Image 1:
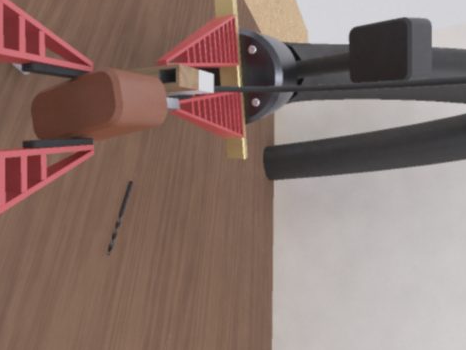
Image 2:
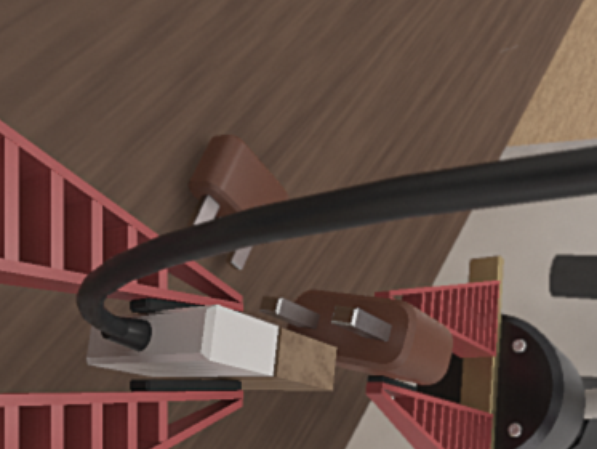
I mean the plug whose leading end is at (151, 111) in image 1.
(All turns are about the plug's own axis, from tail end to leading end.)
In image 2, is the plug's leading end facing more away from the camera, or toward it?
Toward
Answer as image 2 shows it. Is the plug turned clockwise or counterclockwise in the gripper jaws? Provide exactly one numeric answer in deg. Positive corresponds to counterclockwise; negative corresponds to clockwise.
-10.3
